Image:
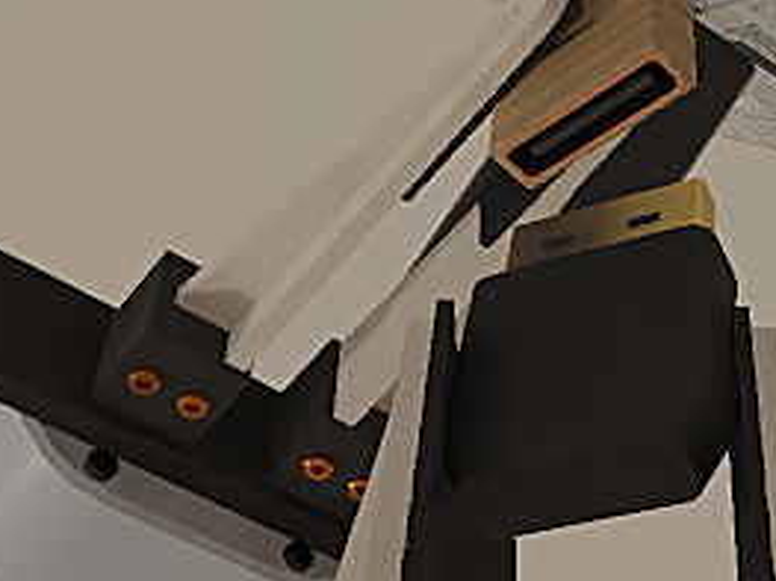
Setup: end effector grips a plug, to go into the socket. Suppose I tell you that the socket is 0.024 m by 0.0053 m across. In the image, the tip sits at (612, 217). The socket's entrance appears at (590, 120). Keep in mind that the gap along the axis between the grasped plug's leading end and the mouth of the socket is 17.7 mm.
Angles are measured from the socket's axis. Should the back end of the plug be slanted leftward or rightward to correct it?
It should be slanted rightward.
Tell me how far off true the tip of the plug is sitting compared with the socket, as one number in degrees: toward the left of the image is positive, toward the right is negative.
-5°
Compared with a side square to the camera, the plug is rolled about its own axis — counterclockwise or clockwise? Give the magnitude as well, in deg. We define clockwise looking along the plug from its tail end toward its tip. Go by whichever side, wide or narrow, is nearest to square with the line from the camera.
counterclockwise, 28 degrees
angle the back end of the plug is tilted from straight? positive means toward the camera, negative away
+3°
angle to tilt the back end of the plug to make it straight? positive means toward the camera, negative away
-3°
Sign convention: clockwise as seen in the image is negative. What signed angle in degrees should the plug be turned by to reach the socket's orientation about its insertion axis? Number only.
17
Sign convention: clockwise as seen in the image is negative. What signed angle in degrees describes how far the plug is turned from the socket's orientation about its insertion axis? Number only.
-17
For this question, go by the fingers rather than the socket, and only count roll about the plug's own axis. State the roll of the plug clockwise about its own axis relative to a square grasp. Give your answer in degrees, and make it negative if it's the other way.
-23
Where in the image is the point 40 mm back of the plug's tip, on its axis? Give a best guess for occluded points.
(577, 483)
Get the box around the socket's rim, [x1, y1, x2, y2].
[503, 57, 681, 179]
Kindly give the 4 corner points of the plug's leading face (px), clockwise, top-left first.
(509, 226), (702, 174), (718, 208), (527, 257)
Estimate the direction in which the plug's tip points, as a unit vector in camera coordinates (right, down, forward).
[0.12, -0.58, 0.81]
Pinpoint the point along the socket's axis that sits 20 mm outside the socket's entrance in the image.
(588, 229)
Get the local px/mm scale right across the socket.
8.1
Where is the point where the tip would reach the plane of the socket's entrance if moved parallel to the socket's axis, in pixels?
(612, 122)
